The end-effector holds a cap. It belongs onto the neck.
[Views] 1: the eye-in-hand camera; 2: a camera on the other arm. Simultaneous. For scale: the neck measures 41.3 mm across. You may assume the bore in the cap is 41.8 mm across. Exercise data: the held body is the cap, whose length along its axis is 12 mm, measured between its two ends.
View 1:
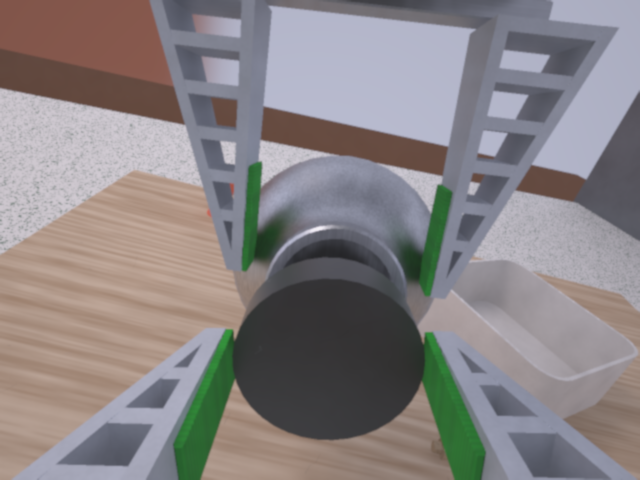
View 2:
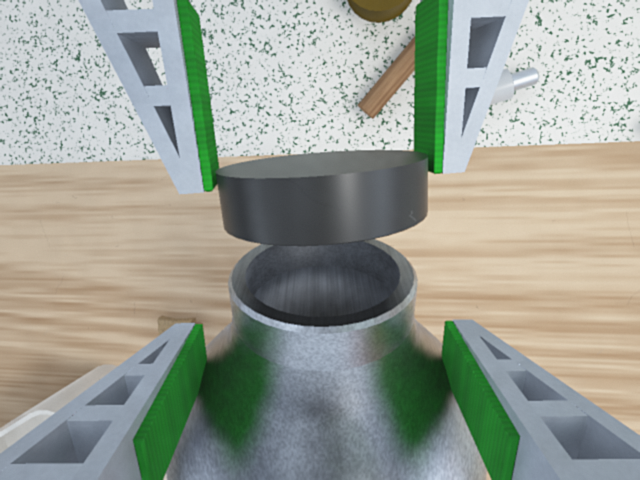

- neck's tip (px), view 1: [334, 297]
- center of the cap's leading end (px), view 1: [327, 336]
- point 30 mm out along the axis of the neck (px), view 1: [333, 342]
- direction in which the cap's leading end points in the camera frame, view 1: [0.02, -0.33, 0.94]
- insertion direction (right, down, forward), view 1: [0.05, -0.17, 0.98]
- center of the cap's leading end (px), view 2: [324, 214]
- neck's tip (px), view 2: [322, 269]
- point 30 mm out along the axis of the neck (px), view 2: [320, 131]
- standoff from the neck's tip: 10 mm
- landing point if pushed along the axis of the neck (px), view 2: [325, 252]
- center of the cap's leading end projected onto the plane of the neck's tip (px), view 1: [328, 322]
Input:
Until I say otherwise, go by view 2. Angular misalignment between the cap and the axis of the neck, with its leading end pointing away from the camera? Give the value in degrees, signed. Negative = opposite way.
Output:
-9
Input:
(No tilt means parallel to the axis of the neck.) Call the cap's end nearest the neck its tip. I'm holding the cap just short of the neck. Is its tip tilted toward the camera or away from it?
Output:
Toward the camera.
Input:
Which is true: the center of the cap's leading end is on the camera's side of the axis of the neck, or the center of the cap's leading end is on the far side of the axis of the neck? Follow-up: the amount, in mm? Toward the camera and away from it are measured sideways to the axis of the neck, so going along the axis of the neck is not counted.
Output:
far side, 8 mm
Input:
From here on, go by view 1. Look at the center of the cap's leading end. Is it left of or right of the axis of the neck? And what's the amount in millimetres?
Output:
left, 1 mm
